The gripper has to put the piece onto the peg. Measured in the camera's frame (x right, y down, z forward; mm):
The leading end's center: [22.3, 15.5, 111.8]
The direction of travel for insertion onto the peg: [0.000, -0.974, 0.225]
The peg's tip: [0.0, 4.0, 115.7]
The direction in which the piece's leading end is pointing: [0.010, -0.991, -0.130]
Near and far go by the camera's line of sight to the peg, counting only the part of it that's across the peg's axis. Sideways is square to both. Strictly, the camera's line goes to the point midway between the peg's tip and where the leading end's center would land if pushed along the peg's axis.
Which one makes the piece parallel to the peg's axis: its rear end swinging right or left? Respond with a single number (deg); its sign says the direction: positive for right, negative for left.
3
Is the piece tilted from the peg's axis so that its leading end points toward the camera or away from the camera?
Toward
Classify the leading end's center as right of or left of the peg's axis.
Right
